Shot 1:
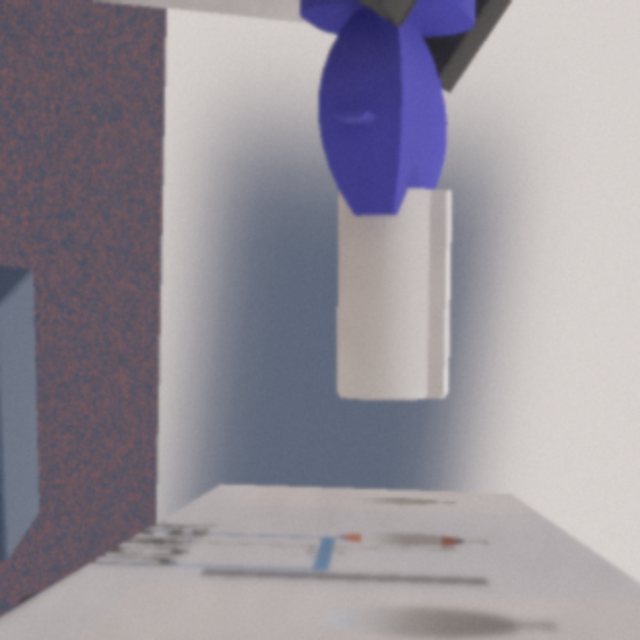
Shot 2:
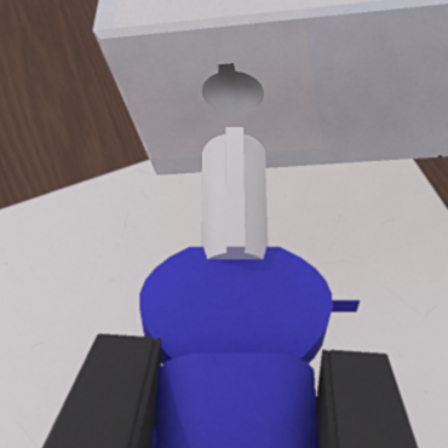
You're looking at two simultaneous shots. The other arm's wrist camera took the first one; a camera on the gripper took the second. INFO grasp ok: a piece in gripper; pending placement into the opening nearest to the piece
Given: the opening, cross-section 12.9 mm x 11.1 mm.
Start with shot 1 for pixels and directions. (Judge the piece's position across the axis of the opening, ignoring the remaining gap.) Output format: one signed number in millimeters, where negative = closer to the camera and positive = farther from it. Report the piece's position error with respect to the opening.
-1
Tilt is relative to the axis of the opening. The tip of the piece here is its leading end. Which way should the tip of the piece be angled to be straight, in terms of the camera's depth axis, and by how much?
Toward the camera, 4°
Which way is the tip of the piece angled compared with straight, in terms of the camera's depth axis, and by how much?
Away from the camera, 4°
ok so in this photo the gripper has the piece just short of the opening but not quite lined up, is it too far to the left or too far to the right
too far to the left
